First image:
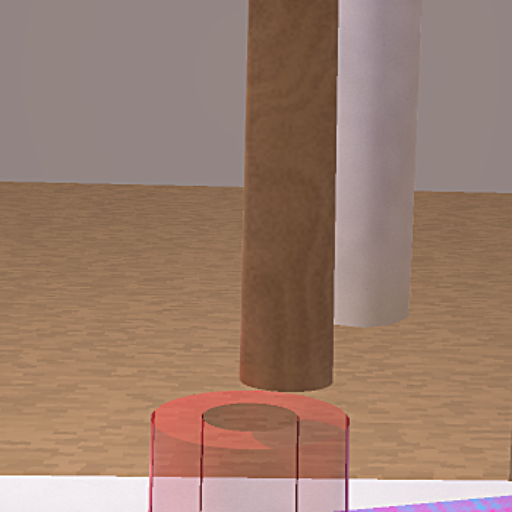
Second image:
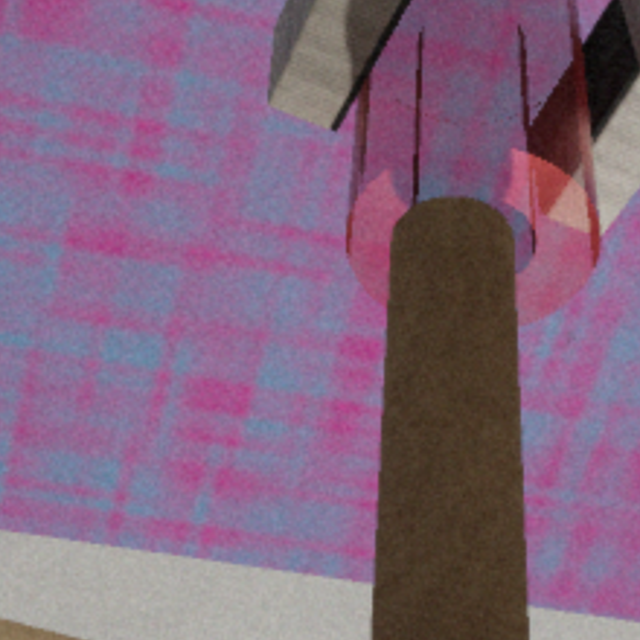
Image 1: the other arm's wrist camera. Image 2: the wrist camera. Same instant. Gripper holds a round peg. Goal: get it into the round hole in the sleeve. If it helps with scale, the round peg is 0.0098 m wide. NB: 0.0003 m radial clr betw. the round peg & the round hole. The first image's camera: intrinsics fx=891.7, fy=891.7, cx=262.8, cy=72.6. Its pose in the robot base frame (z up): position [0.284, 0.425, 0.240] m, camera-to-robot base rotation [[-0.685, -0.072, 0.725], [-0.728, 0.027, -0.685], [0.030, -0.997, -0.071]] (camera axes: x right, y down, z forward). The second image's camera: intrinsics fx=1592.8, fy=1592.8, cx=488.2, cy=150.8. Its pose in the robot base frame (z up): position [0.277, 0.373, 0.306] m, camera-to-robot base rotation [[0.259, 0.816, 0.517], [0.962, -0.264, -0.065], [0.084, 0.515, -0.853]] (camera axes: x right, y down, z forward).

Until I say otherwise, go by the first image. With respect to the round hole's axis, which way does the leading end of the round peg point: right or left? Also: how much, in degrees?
0 degrees
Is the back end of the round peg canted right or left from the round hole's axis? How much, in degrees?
0 degrees
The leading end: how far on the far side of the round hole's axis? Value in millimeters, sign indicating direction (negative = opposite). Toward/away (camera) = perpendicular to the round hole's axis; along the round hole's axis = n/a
-3
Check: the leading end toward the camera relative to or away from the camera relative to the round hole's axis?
toward
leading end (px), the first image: (286, 379)
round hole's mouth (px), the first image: (250, 416)
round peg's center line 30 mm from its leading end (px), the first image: (291, 94)
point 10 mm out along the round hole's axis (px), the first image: (252, 322)
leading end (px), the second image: (452, 242)
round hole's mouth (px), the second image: (473, 243)
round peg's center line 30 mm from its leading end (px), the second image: (450, 556)
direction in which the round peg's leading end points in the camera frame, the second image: [-0.01, -0.63, 0.77]
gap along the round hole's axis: 5 mm
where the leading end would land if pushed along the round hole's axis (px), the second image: (452, 203)
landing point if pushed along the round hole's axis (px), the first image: (285, 426)
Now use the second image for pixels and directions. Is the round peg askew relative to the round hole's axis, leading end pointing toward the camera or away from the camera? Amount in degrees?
0 degrees
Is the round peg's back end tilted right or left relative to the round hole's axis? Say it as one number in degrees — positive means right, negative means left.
0
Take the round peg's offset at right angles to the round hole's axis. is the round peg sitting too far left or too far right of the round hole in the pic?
too far left
